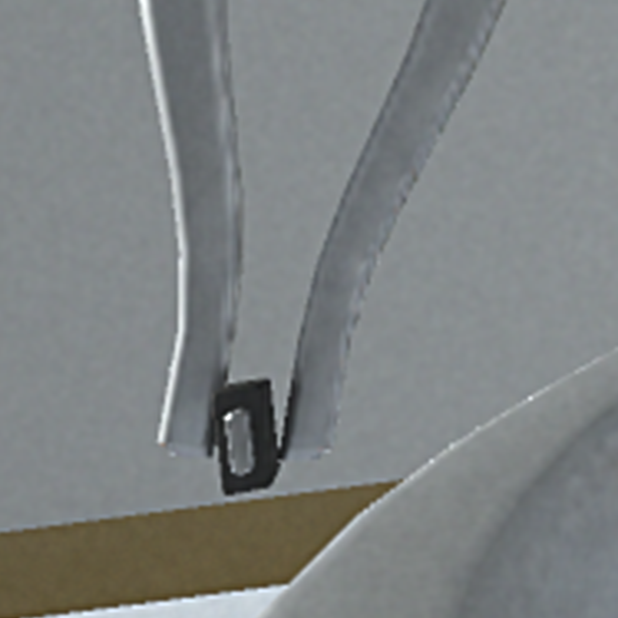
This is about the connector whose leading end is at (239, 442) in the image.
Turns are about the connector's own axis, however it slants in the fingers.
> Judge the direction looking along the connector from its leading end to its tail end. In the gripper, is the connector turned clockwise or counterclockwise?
counterclockwise
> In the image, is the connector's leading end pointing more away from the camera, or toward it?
toward
